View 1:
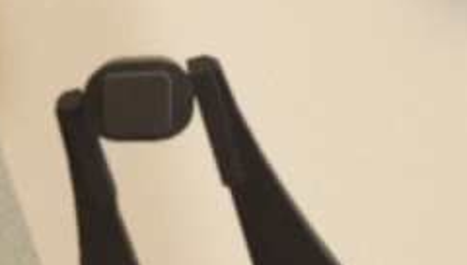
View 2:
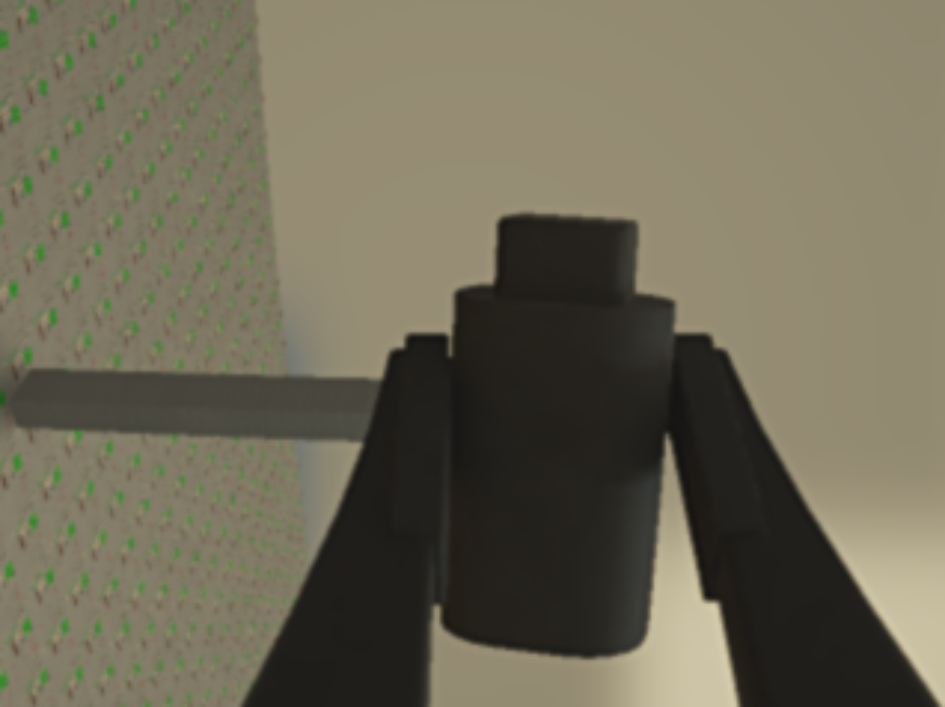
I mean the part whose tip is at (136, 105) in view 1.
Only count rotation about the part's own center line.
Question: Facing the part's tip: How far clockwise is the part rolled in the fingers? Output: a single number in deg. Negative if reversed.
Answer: +14
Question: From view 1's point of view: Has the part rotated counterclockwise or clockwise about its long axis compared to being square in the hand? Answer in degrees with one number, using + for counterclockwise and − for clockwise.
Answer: -14
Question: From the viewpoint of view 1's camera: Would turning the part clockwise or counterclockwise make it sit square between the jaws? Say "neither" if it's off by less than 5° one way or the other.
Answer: Counterclockwise
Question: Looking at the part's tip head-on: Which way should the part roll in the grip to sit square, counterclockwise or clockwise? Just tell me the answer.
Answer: Counterclockwise
